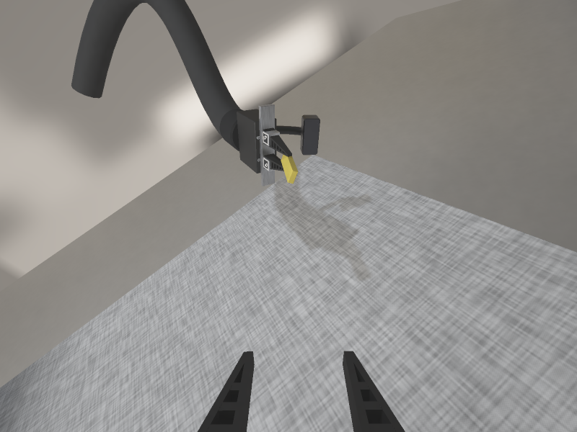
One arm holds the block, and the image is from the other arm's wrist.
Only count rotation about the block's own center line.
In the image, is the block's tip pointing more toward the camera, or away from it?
Toward

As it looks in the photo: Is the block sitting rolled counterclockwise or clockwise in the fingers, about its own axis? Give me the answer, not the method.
Clockwise

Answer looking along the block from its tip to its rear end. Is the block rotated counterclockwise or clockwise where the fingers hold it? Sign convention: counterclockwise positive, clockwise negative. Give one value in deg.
-18
